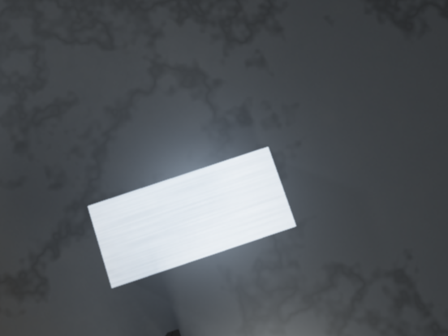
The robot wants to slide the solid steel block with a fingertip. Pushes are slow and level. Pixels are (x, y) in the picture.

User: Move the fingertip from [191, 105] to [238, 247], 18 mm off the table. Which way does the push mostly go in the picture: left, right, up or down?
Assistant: down

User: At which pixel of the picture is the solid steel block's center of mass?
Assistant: [192, 215]

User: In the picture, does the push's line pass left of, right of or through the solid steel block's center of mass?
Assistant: Right of it

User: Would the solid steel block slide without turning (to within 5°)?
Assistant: No
